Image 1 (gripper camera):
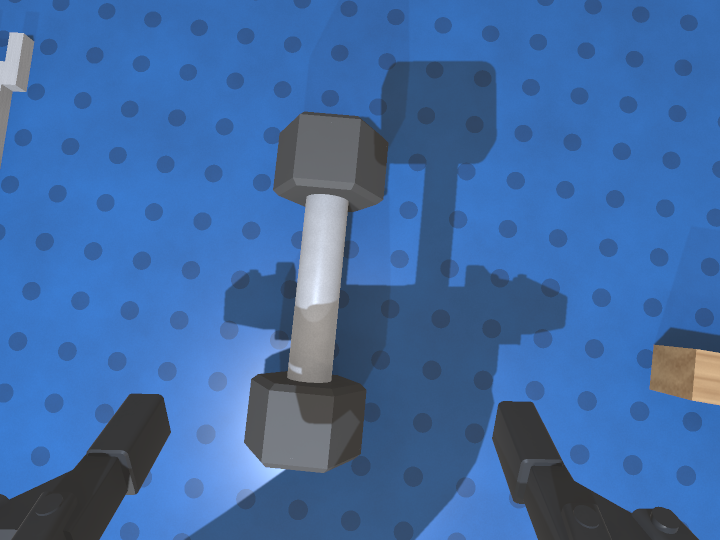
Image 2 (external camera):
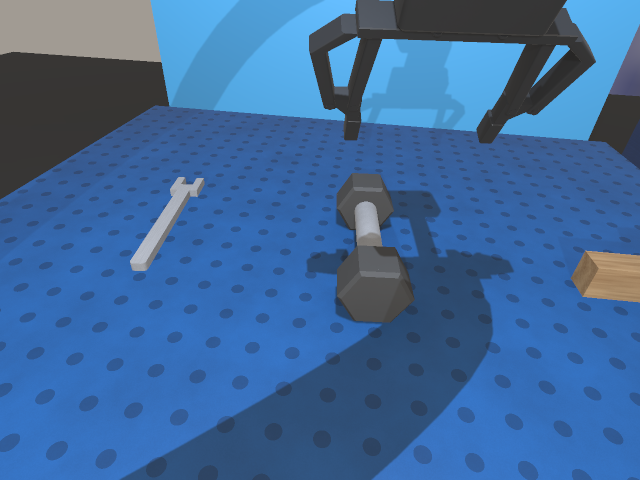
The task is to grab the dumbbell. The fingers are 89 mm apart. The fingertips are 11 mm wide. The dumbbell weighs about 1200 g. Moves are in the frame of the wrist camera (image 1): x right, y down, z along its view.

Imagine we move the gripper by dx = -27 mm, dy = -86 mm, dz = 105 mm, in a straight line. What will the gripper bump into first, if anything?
Nothing

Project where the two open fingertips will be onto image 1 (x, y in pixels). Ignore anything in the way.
(205, 178) and (379, 181)

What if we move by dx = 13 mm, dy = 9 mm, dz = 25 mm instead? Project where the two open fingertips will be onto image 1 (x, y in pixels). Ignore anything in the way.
(240, 416) and (509, 421)
